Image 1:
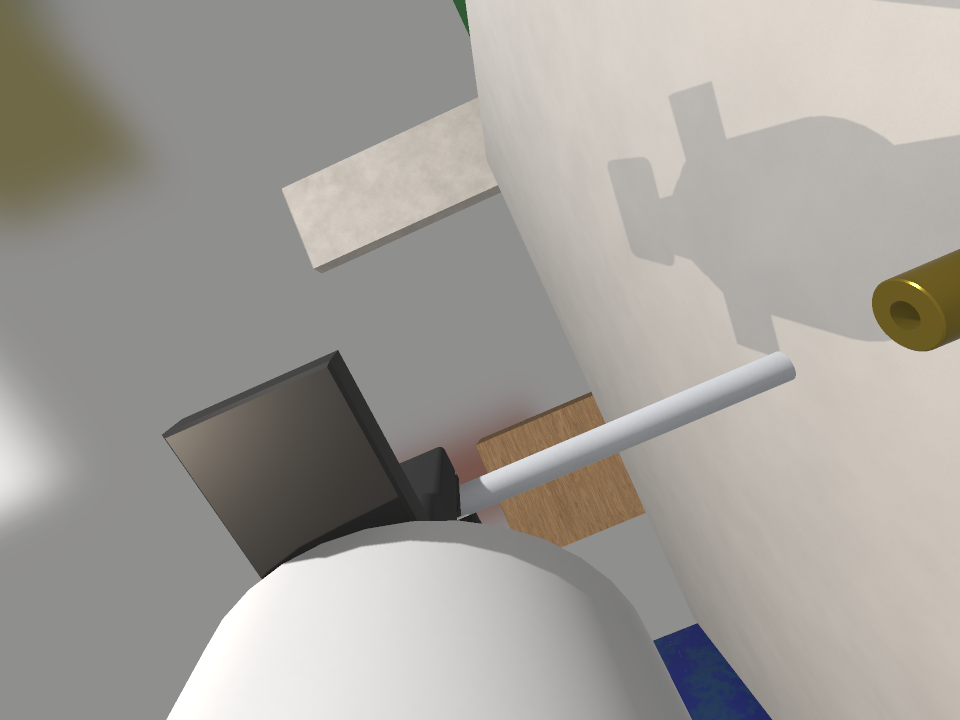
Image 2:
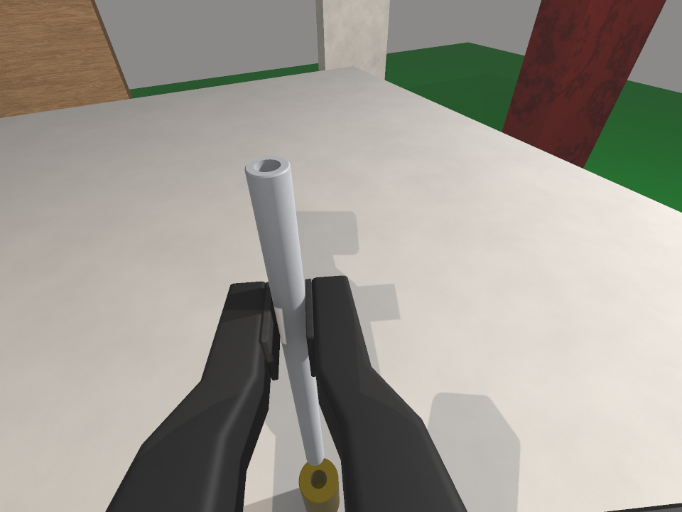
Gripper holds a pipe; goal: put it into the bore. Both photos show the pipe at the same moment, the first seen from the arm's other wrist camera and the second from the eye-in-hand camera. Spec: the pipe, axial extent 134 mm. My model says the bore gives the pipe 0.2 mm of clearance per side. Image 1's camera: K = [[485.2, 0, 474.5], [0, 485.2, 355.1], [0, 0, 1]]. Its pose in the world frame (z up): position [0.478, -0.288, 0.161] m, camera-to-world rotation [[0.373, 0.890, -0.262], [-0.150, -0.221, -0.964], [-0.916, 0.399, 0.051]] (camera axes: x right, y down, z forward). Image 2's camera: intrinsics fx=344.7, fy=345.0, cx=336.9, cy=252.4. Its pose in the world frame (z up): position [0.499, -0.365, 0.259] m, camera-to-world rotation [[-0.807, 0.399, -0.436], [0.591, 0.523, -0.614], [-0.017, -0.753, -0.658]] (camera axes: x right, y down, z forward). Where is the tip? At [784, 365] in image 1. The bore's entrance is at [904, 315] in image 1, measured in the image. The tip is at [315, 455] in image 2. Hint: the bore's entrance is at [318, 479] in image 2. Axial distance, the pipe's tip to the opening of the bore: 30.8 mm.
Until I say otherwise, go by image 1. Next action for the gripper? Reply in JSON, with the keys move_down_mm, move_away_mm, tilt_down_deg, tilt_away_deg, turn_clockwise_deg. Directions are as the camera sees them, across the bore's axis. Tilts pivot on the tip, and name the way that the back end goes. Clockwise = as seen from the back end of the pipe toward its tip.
{"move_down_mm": 0.2, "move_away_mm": 0.1, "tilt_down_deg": 0, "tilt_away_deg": 0, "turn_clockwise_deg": 0}
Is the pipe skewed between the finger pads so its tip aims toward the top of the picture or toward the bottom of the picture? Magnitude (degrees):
0°
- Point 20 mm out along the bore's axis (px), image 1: [826, 348]
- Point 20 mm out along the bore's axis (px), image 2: [316, 464]
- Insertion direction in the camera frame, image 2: [0.02, 0.75, 0.66]
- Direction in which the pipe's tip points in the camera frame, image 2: [0.02, 0.75, 0.66]
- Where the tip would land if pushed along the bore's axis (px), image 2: [318, 479]
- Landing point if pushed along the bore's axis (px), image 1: [904, 315]
